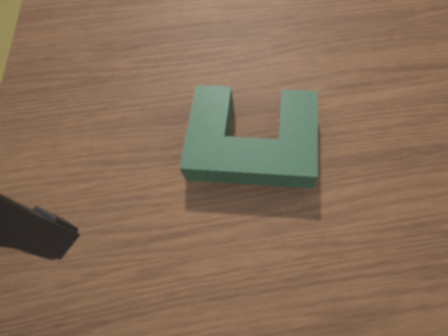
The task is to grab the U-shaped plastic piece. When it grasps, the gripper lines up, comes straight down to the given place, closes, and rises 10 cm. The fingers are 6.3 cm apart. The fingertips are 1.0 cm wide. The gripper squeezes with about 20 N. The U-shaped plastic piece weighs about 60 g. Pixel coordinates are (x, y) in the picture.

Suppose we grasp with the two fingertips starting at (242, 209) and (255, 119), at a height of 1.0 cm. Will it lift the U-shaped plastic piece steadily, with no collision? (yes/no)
yes
